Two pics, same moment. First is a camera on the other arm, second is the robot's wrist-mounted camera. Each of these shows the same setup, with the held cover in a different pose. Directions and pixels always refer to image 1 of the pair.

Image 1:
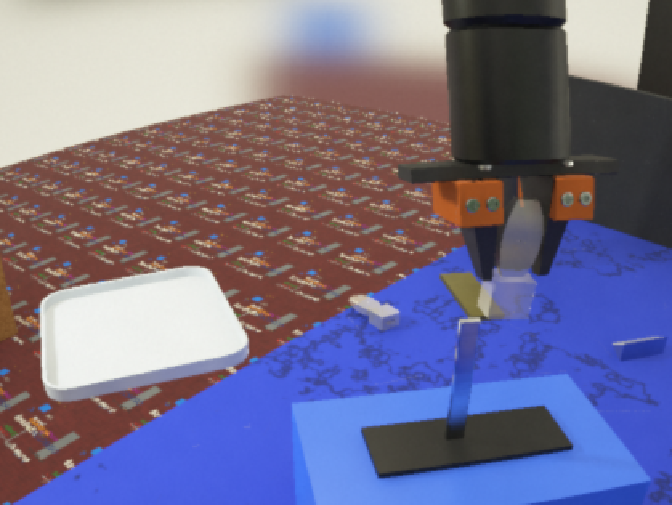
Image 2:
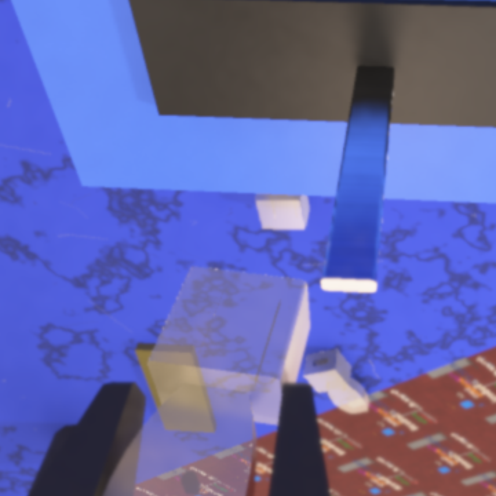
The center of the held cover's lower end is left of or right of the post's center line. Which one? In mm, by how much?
Right, 13.2 mm
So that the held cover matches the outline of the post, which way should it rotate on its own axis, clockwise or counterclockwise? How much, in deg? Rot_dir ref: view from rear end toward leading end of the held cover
Counterclockwise, 2 degrees
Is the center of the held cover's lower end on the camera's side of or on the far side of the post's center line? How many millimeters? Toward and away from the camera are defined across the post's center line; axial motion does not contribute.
Far side, 9.9 mm
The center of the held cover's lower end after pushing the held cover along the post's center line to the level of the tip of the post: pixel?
x=502, y=314

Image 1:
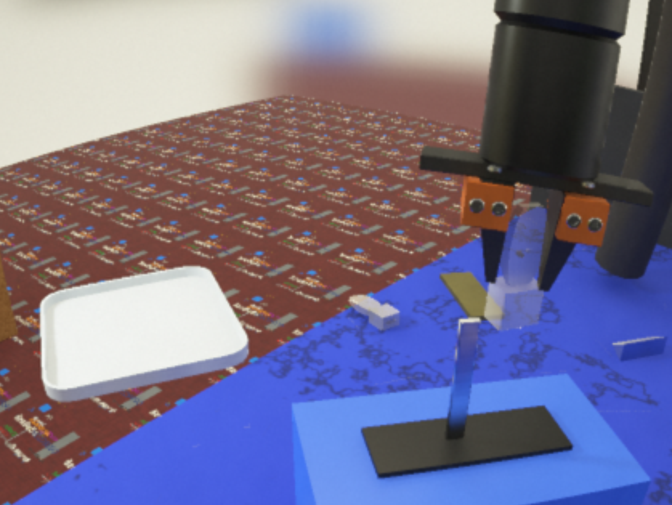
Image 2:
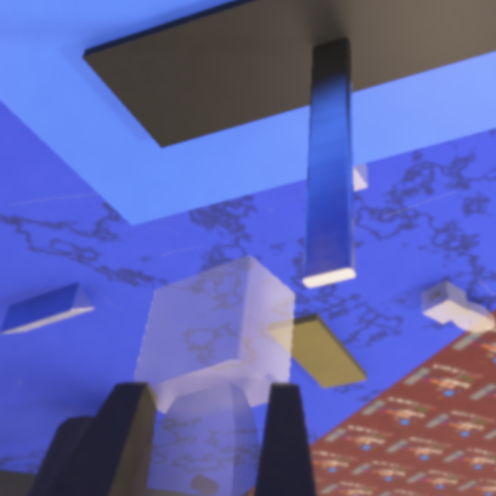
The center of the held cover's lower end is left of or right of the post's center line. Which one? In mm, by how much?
Right, 17.0 mm
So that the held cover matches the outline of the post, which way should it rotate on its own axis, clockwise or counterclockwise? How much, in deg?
Clockwise, 9 degrees
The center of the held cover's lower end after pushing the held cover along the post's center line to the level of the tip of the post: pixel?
x=510, y=325

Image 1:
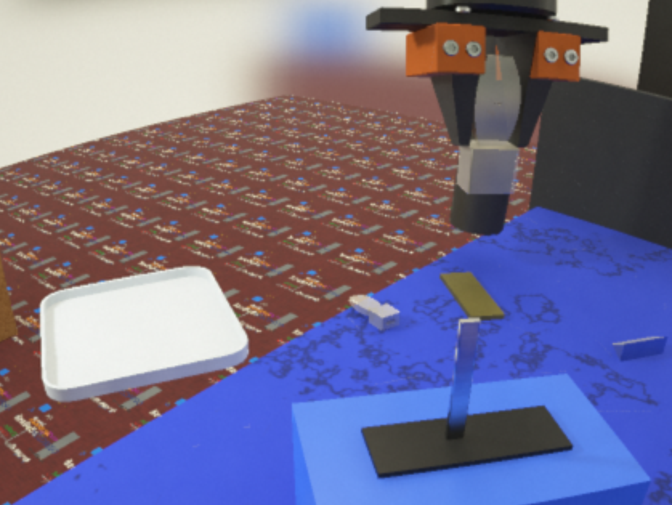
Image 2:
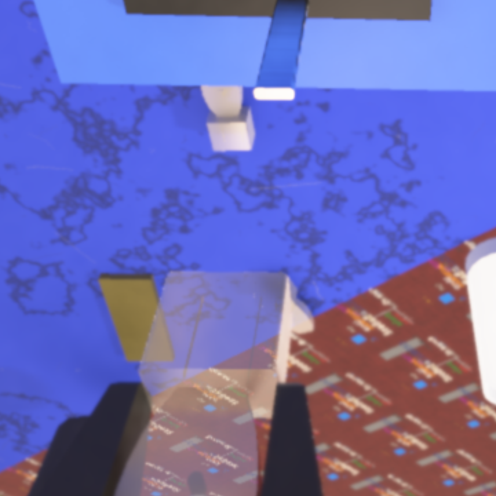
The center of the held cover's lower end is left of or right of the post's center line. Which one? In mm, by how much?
0.0 mm
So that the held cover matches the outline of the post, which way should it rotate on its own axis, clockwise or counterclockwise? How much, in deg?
0 degrees
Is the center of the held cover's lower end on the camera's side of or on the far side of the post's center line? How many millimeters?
0.0 mm
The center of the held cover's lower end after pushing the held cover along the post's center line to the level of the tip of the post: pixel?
x=469, y=320

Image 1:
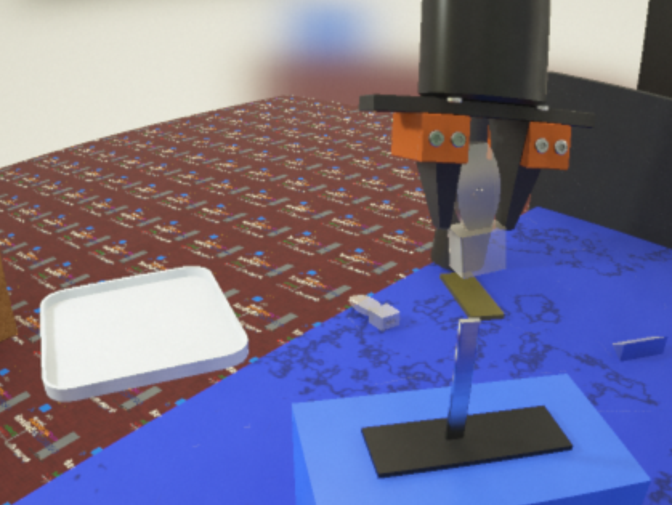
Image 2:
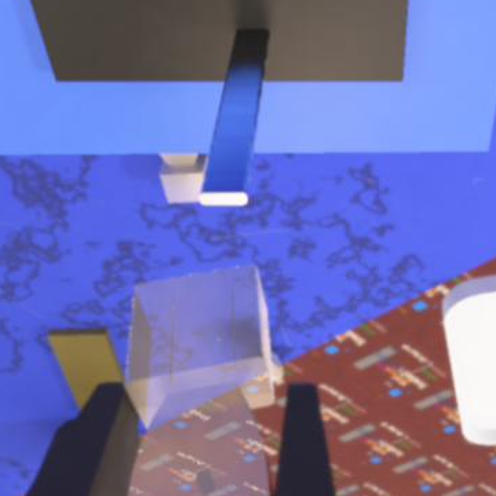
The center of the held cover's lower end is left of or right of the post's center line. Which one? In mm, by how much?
Right, 0.7 mm
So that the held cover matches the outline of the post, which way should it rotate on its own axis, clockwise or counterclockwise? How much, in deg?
Clockwise, 4 degrees
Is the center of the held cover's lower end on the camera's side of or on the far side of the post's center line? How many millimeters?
Camera's side, 1.9 mm
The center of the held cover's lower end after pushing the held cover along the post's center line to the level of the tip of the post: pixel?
x=471, y=322

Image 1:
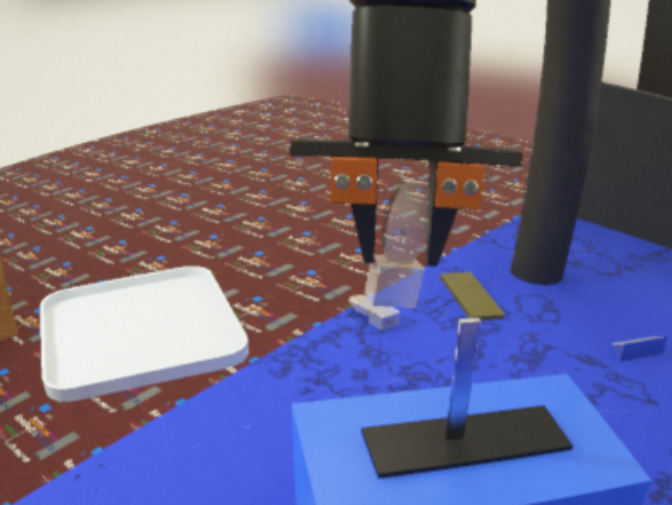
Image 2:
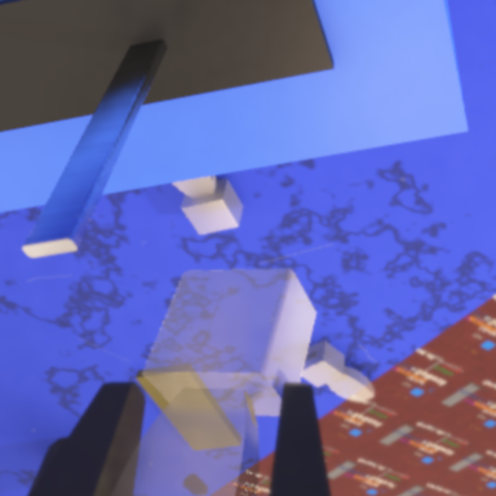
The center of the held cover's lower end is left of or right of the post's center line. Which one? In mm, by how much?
Left, 33.9 mm
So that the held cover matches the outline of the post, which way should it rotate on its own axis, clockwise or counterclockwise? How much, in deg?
Clockwise, 1 degree
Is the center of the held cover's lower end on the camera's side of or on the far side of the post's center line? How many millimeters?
Far side, 0.5 mm
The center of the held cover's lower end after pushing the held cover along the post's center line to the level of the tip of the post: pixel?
x=389, y=312
